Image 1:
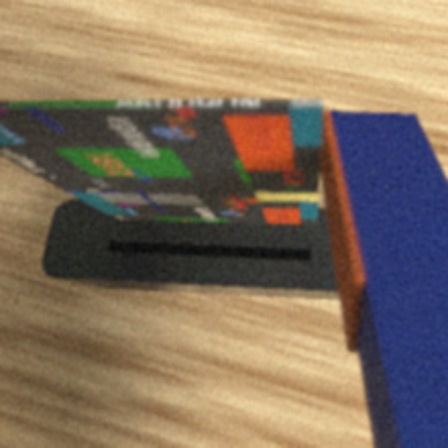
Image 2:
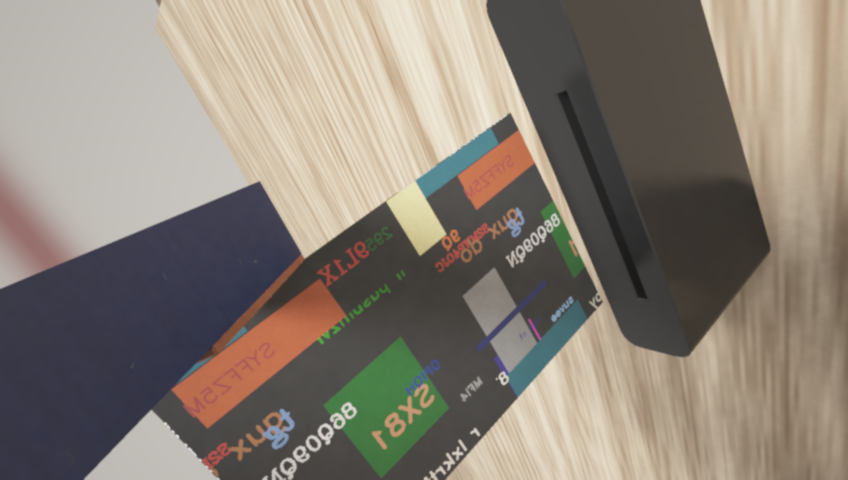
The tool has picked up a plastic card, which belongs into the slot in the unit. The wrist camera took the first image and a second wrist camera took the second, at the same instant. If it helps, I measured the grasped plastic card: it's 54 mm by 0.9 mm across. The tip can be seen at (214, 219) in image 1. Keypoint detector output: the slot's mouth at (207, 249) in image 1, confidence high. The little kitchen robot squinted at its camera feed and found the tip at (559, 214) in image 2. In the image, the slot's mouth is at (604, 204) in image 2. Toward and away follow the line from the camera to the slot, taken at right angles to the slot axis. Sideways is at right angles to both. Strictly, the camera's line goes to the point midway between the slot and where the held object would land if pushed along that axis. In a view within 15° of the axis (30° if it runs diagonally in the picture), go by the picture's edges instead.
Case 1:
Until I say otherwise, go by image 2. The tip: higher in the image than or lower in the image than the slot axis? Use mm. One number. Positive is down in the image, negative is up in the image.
-5.0
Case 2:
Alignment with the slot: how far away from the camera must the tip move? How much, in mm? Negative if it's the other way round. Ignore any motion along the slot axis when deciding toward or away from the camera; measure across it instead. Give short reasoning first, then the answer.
Tip at (559, 214), slot at (604, 204)
Gap along the axis ≈ 8.4 mm
Pushed straight in, it lands at (580, 197)
Its miss has a component of 12.9 px away from the camera
Scale that way ≈ 3.01 px/mm
Offset = 12.9 / 3.01 = 4.3 mm
Final answer: -4.3
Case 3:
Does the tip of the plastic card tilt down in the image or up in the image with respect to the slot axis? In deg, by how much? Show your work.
Tip at (559, 214)
50 mm back along its center line: (406, 355)
If it were straight, that would be at (399, 344)
The difference has a component of 12.1 px down in the image
At about 5.21 px/mm, that's 12.1 / 5.21 = 2.3 mm
Its back end leans asin(2.3 / 50) = 3° that way, so its tip points up in the image
Final answer: up, 3°
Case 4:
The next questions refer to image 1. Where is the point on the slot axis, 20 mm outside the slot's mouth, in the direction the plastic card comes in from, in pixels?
(197, 239)
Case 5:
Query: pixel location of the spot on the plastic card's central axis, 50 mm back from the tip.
(171, 173)
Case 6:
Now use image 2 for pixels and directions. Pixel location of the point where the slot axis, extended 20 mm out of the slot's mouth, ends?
(551, 249)
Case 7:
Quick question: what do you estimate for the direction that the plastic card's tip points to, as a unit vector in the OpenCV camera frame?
[0.72, -0.57, 0.39]
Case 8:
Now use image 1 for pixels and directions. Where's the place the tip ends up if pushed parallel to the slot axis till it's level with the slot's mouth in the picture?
(217, 224)
